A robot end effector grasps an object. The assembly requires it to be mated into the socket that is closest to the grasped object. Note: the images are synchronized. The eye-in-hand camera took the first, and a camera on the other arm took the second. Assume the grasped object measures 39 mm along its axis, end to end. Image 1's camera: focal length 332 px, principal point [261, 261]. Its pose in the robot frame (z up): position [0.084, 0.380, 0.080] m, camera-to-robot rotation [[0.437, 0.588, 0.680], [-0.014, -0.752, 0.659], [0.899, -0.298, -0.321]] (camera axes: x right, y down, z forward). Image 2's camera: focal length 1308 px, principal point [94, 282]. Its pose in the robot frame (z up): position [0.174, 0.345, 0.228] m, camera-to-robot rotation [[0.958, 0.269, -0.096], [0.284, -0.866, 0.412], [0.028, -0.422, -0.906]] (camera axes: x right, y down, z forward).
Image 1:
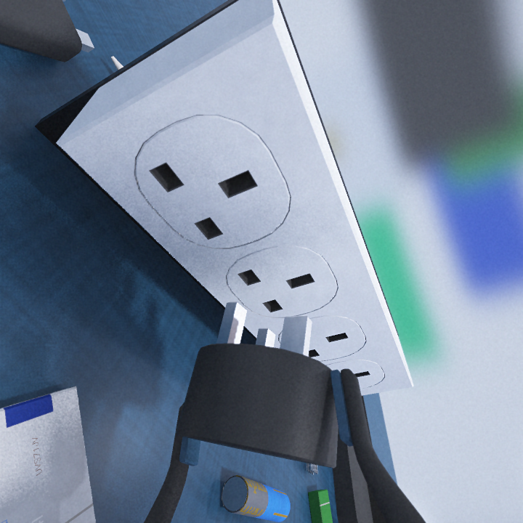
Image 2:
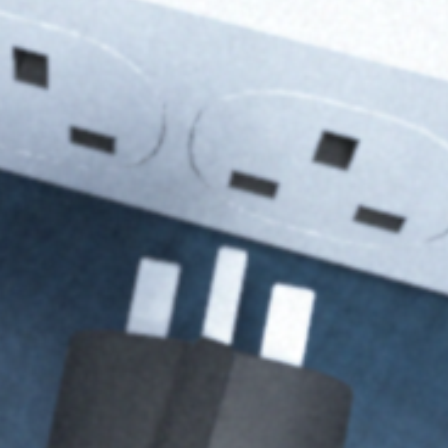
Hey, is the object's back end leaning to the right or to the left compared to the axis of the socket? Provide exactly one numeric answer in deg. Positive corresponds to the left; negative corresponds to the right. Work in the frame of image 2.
-4.6
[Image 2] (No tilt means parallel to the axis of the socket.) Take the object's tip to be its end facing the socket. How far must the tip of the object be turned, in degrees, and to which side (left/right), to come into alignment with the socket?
4.6 degrees, right
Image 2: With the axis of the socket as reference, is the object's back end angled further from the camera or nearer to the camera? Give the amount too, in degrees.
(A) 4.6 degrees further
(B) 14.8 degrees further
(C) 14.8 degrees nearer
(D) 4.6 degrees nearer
B
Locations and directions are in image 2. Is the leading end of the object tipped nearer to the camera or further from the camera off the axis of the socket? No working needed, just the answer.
nearer
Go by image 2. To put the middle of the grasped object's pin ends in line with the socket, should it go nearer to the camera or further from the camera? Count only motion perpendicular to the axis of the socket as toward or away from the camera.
further
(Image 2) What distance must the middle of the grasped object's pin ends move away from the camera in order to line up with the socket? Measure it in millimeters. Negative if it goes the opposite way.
+1.8
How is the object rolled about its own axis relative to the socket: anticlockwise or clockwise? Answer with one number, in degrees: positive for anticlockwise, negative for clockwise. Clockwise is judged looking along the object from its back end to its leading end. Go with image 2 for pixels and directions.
+0.8
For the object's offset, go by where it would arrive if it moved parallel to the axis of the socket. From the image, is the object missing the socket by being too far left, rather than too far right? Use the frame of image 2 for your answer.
Yes
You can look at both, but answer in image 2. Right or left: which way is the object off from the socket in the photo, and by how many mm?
Left, 11.0 mm
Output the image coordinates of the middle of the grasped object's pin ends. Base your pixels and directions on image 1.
[277, 318]
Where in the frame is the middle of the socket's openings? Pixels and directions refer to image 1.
[282, 286]
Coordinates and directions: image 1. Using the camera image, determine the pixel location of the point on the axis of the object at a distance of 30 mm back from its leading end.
[261, 414]
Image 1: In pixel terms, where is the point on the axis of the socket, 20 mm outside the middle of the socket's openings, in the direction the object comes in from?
[285, 330]
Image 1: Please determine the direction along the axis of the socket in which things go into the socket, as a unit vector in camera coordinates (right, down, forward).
[-0.01, -0.75, 0.66]
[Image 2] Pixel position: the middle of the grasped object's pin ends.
[229, 264]
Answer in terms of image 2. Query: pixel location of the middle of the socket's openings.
[326, 174]
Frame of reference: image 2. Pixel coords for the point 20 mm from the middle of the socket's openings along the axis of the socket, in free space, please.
[298, 279]
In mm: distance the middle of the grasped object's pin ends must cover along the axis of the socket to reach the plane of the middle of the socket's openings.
21.4 mm
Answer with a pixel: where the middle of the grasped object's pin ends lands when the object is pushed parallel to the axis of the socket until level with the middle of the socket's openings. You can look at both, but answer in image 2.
[262, 151]
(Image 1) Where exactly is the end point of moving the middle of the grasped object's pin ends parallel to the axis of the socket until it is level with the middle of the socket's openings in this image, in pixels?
[275, 269]
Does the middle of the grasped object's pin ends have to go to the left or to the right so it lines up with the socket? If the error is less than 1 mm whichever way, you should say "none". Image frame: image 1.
right
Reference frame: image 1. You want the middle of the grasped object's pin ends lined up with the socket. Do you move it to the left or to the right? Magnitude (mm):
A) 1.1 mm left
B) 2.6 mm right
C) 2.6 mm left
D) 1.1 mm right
B
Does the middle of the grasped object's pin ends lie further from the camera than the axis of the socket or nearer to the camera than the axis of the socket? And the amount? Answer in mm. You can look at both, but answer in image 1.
nearer, 10.9 mm
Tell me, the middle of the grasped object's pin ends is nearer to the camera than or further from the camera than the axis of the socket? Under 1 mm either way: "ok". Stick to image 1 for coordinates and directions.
nearer
